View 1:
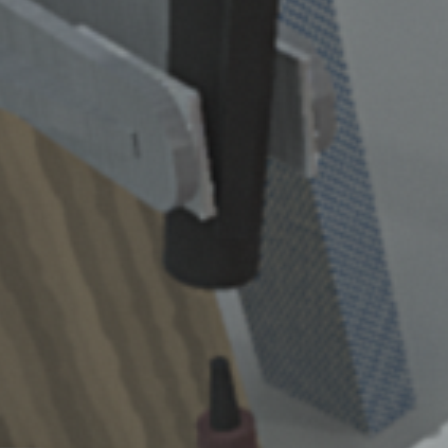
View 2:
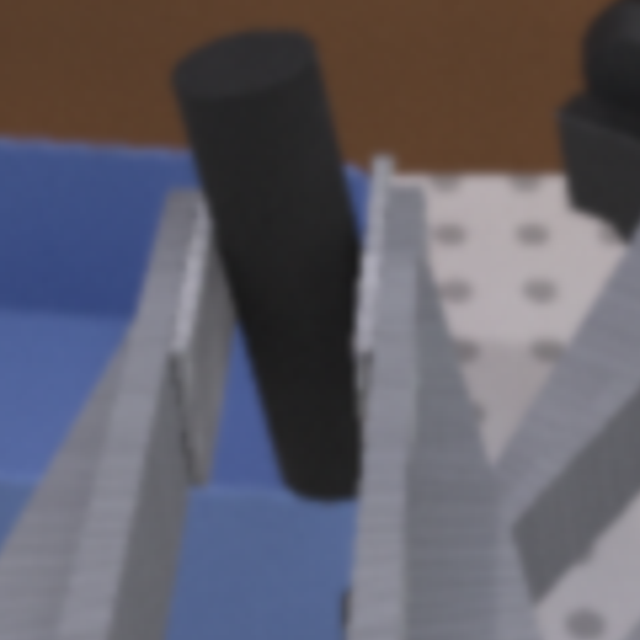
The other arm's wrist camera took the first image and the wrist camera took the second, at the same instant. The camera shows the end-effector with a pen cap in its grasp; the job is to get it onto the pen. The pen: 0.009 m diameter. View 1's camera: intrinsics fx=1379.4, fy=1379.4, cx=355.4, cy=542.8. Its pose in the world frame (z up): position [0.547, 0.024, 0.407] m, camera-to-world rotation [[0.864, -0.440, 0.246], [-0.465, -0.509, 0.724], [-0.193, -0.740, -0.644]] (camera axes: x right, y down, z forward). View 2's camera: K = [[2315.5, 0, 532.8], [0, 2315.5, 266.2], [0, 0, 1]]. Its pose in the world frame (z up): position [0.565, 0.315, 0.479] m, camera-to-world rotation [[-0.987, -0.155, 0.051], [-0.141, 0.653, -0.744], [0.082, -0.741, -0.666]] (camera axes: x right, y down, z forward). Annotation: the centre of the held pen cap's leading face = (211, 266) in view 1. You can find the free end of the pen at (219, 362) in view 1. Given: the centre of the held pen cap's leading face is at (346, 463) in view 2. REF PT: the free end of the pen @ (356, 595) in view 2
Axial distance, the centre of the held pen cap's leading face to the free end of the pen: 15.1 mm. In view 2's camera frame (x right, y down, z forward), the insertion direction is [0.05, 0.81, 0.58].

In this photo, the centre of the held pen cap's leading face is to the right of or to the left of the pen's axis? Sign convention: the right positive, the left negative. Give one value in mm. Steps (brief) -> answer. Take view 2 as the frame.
Leading end at (346, 463), pen at (356, 595)
Gap along the axis ≈ 15.1 mm
Pushed straight on, it lands at (362, 586)
Its miss has a component of 6.7 px to the right
Scale that way ≈ 10.72 px/mm
Offset = 6.7 / 10.72 = 0.6 mm
Answer: 0.6
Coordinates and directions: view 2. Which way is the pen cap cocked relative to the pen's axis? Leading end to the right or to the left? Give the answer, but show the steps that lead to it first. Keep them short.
Leading end at (346, 463)
30 mm back along its center line: (272, 176)
If it were straight, that would be at (310, 187)
The difference has a component of 35.9 px to the left
At about 12.11 px/mm, that's 35.9 / 12.11 = 3.0 mm
Its tail end leans asin(3.0 / 30) = 6° that way, so its leading end points to the right
Answer: Right
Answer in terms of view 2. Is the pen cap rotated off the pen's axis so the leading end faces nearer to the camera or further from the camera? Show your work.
Leading end at (346, 463)
30 mm back along its center line: (272, 176)
If it were straight, that would be at (310, 187)
The difference has a component of 18.2 px further from the camera
At about 6.58 px/mm, that's 18.2 / 6.58 = 2.8 mm
Its tail end leans asin(2.8 / 30) = 5° that way, so its leading end points nearer to the camera
Answer: Nearer
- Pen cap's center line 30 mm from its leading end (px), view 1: (223, 28)
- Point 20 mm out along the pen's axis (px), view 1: (204, 226)
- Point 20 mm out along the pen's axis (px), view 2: (334, 431)
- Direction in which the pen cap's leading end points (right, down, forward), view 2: [0.16, 0.84, 0.51]
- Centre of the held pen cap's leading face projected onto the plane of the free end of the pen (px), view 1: (221, 367)
